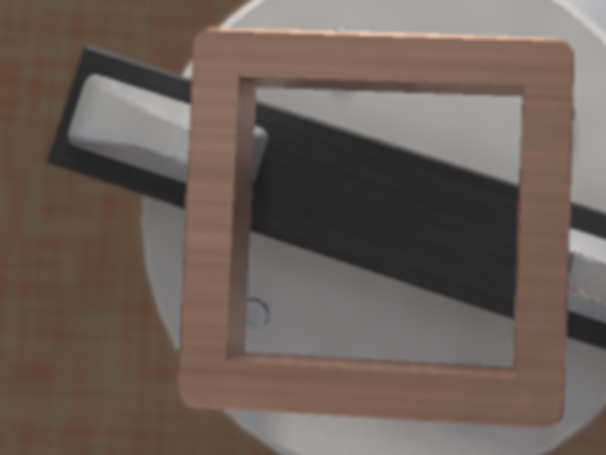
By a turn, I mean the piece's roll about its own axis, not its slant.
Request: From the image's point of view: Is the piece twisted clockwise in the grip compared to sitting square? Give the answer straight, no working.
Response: No
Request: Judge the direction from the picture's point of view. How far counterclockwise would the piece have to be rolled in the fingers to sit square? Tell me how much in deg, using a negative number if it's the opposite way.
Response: -16
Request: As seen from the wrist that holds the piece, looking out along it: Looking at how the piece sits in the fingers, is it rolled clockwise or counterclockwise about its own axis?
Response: Clockwise
